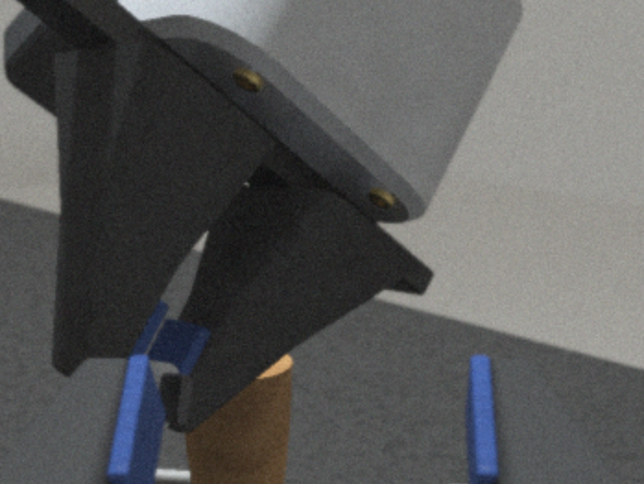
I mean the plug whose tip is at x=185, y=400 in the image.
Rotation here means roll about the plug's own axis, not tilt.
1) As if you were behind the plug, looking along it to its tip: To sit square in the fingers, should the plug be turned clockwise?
no

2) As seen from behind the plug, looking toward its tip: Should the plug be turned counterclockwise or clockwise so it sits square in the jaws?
counterclockwise
